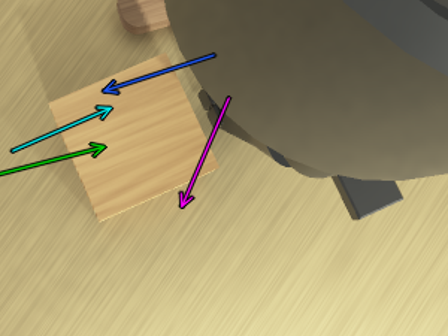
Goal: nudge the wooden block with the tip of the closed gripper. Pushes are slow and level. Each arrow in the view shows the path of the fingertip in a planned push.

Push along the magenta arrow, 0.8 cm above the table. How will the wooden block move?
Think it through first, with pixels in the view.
The push goes from (229, 97) to (181, 206).
In the view, it goes mostly down.
The center of mass is at (130, 142). Projected to the push's height, it's at (128, 146).
The push's line passes right of the center of mass.
Pushing down, right of the center of mass, turns it clockwise.
Answer: It slides, and turns clockwise by about 35° (seen from above).
